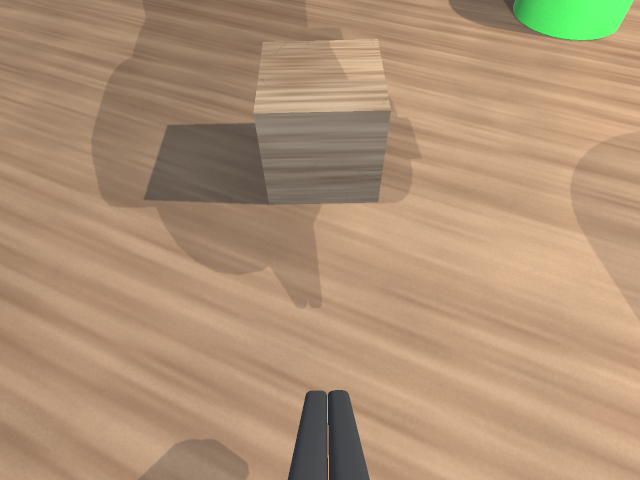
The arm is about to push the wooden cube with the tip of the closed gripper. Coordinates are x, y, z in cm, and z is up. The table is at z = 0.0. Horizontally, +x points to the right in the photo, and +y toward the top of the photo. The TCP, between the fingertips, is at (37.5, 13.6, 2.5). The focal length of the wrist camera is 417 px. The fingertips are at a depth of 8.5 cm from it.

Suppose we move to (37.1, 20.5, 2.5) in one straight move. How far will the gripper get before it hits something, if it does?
All the way

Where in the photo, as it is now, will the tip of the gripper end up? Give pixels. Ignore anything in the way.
(314, 173)

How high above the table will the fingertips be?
2.5 cm

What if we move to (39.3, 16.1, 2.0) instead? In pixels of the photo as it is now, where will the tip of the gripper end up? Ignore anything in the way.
(400, 313)

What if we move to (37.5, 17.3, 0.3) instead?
(326, 303)
